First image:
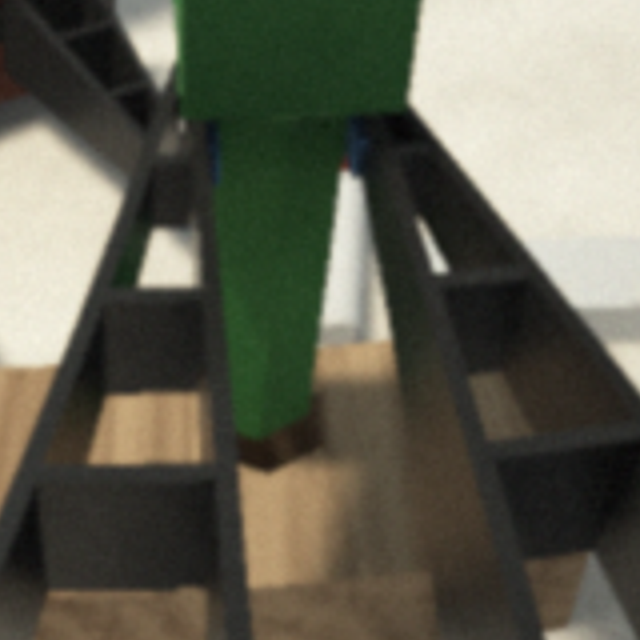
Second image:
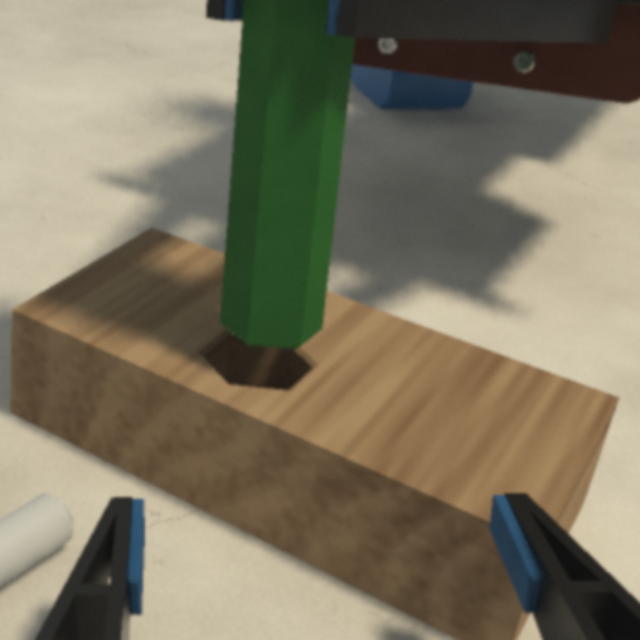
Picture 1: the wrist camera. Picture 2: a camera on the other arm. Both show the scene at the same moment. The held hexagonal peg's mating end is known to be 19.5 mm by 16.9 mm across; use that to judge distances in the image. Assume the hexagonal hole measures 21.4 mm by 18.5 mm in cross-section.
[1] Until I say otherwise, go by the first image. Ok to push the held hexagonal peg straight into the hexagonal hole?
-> No. Swing the held hexagonal peg's top 5 degrees left and 5 degrees away from the camera, pivoting on its tip. Shift the held hexagonal peg 2 mm right. Then guide it straight in.
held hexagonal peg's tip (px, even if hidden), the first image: (253, 397)
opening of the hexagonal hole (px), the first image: (265, 424)
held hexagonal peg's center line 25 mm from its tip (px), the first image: (263, 298)
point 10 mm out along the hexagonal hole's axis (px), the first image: (263, 385)
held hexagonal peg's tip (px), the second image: (270, 330)
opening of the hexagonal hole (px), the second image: (258, 358)
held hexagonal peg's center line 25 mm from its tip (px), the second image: (282, 205)
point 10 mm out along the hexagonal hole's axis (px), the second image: (264, 314)
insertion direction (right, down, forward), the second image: [-0.06, 0.89, 0.46]
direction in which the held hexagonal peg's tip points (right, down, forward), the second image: [-0.04, 0.94, 0.35]
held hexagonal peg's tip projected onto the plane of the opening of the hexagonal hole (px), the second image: (265, 361)
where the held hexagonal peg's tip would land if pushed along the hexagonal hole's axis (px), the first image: (254, 424)

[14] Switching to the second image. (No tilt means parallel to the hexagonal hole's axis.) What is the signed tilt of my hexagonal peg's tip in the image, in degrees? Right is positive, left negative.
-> 3°

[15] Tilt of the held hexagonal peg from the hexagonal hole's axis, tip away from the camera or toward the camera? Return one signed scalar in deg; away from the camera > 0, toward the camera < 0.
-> -6

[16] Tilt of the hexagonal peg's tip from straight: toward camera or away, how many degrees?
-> Toward, 6°
